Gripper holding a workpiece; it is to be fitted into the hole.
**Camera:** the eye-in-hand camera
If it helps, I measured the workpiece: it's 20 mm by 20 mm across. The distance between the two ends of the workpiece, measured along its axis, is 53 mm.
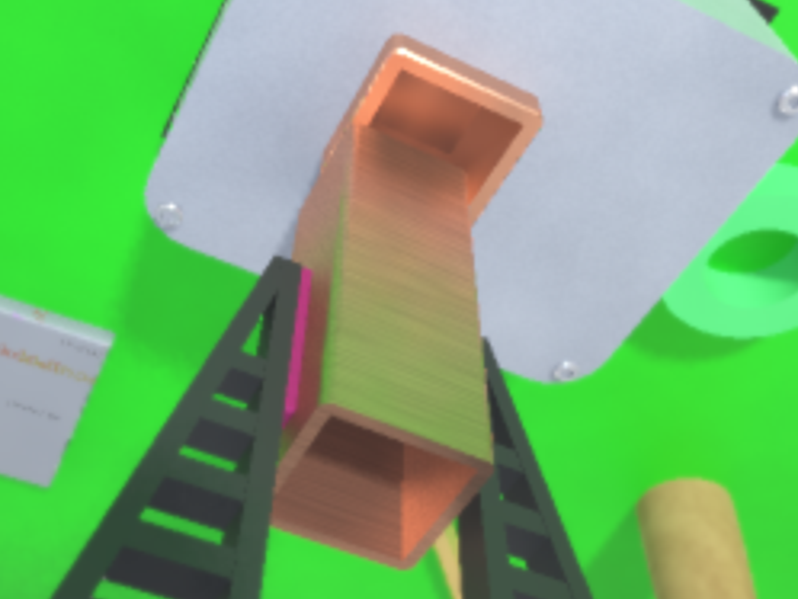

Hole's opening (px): [430, 150]
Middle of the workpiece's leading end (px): [381, 194]
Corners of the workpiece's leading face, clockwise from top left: [351, 119], [469, 171], [408, 262], [296, 215]
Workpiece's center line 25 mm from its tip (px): [376, 305]
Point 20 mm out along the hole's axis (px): [435, 232]
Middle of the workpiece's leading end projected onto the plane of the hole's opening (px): [381, 193]
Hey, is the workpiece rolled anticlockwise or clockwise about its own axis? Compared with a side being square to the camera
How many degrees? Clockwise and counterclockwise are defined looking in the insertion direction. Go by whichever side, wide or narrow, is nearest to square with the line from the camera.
24.9° clockwise
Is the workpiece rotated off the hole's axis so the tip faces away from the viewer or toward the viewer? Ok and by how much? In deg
0.4° away
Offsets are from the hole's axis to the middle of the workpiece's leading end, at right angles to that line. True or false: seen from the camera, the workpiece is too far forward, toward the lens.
False
